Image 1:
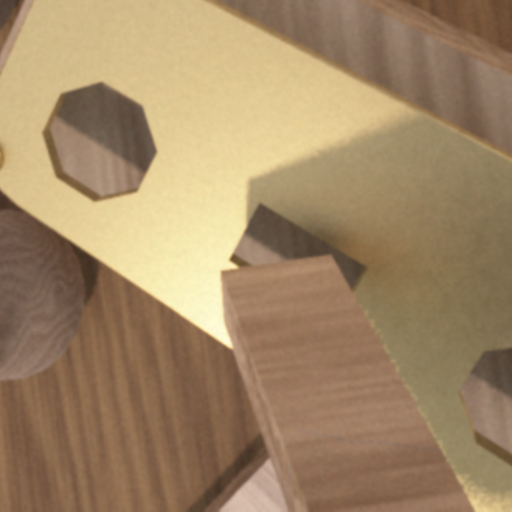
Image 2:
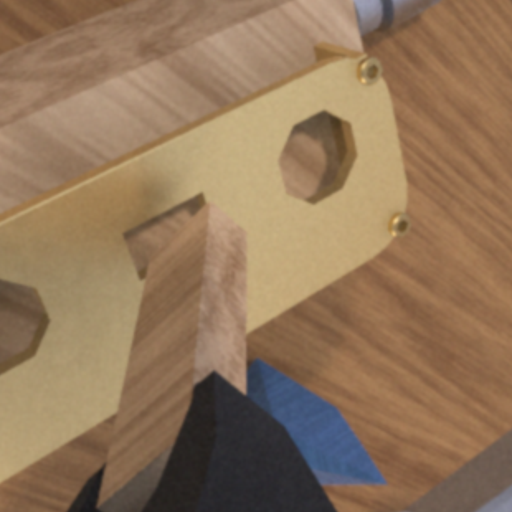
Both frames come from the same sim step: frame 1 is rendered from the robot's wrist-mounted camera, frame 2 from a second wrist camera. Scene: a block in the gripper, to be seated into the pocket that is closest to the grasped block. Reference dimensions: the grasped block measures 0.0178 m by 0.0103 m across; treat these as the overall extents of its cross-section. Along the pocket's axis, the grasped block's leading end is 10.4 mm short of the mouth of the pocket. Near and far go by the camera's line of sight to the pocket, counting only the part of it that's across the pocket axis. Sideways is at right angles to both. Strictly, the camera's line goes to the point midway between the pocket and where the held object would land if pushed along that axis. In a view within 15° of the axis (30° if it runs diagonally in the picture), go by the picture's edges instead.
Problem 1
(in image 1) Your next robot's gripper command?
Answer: Swing the block's back end 30° left and 10° towards the camera, pivoting on its tip. Roll it 30° clockwise, as seen from its back end. Move the block 2 mm right and 1 mm towards the camera. Then push it straight in.
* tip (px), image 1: (276, 288)
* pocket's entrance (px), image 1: (296, 264)
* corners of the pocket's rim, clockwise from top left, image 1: (259, 202), (368, 267), (333, 327), (228, 260)
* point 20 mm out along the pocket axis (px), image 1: (279, 311)
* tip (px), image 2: (198, 244)
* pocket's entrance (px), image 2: (171, 236)
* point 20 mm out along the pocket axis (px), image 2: (217, 269)
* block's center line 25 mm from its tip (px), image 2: (191, 307)
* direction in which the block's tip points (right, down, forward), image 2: [-0.05, -0.42, 0.91]
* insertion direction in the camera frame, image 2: [-0.56, -0.31, 0.77]
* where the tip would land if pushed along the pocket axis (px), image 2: (175, 228)
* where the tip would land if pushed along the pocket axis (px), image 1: (285, 265)
